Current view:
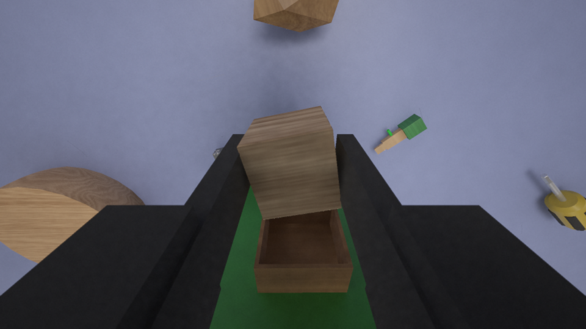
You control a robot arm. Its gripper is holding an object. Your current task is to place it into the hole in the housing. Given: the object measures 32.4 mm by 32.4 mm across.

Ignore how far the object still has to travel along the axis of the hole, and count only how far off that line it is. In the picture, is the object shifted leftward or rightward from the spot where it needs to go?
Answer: It's shifted leftward.

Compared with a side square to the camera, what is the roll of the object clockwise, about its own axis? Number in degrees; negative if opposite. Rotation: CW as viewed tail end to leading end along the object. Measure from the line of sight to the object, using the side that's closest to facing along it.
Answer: 6

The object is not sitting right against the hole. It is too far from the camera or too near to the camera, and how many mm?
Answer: Too far from the camera, by 10 mm.

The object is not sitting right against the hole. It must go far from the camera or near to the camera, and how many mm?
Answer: Near to the camera, by 10 mm.

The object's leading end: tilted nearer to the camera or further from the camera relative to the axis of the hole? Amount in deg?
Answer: nearer, 1°

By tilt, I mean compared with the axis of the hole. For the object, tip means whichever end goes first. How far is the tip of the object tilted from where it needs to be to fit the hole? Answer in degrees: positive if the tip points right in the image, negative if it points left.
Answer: +11°

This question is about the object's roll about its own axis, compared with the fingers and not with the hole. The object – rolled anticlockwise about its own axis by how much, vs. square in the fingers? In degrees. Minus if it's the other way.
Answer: 0

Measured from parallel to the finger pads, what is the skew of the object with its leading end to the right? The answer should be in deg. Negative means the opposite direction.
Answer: 11
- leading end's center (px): [300, 191]
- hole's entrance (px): [301, 228]
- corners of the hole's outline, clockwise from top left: [267, 203], [332, 203], [348, 263], [258, 264]
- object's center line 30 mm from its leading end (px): [287, 132]
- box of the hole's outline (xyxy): [258, 203, 348, 264]
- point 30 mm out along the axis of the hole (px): [303, 176]
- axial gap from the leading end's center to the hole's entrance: 15 mm
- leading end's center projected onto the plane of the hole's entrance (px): [300, 213]
